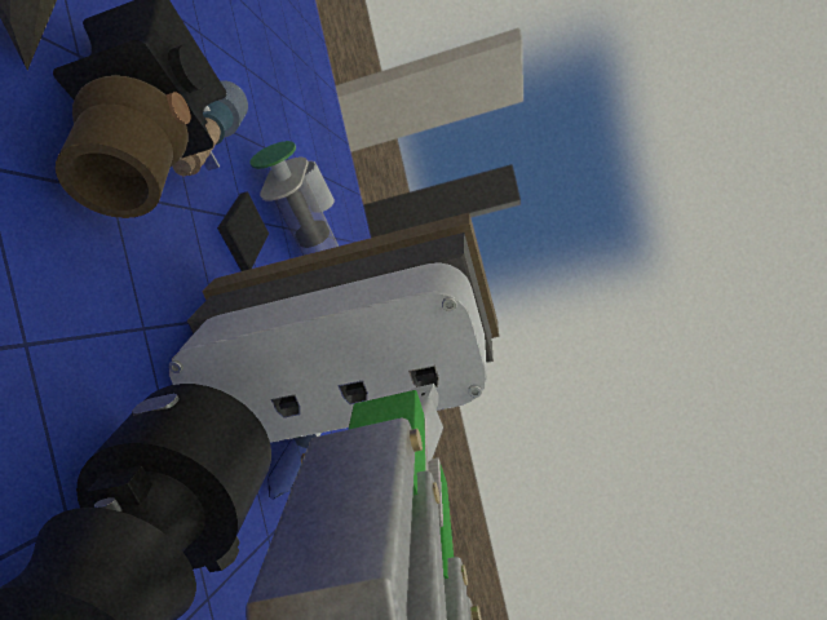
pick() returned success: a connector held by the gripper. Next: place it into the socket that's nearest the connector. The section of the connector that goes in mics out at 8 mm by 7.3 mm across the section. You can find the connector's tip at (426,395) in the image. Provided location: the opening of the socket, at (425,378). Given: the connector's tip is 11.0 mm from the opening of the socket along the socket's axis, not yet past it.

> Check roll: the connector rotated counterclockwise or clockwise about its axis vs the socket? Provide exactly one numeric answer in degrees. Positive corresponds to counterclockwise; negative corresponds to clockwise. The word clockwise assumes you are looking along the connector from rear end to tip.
6
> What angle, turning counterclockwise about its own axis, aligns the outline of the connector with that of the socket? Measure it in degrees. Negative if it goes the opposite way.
-6
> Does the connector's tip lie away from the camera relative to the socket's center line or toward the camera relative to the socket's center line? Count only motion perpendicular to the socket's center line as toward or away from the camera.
Toward
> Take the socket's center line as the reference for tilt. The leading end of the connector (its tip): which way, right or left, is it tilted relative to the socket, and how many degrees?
Right, 10°
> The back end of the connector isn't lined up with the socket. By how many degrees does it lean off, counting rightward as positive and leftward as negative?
-10°
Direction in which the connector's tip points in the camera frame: [0.26, -0.40, 0.88]
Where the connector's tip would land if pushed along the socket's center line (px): (428,376)
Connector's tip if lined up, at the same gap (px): (422,397)
